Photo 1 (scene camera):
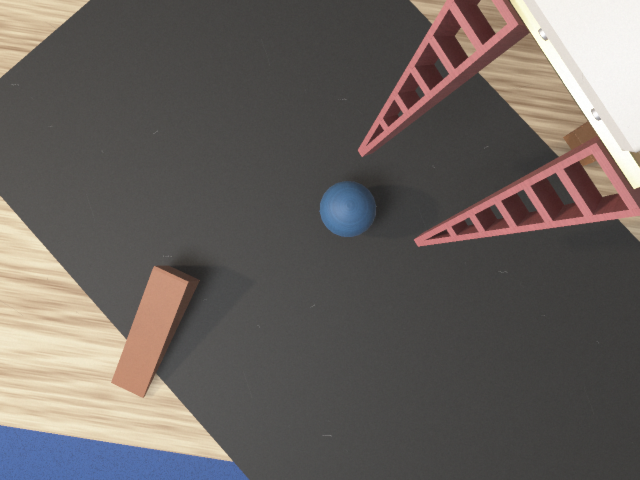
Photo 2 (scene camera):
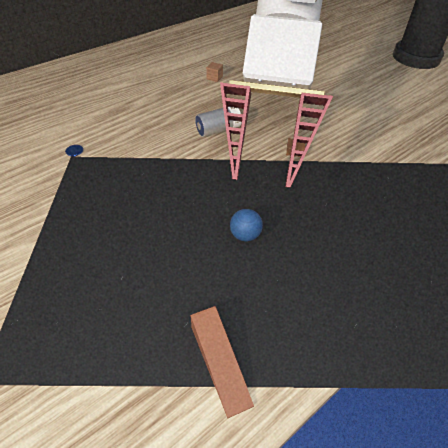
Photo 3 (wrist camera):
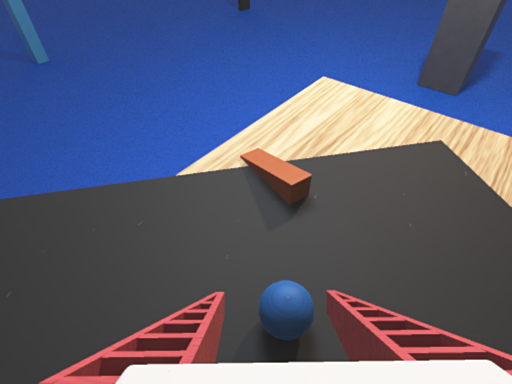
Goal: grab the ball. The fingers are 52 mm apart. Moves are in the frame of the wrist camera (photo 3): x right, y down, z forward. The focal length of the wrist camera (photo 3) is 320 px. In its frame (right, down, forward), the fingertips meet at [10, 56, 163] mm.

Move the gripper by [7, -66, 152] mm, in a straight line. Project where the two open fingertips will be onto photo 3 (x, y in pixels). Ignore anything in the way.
[247, 182] and [299, 181]

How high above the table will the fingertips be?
7 mm

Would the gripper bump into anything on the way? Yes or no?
Yes
